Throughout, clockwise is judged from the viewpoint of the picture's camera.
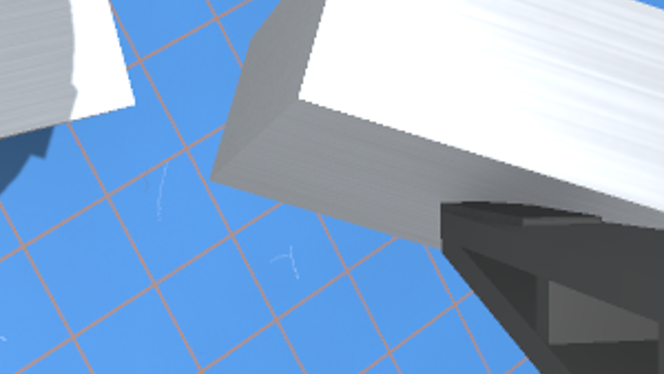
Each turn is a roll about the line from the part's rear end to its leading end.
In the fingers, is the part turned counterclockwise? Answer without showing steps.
no

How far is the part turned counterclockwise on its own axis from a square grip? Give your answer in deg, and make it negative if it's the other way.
-17
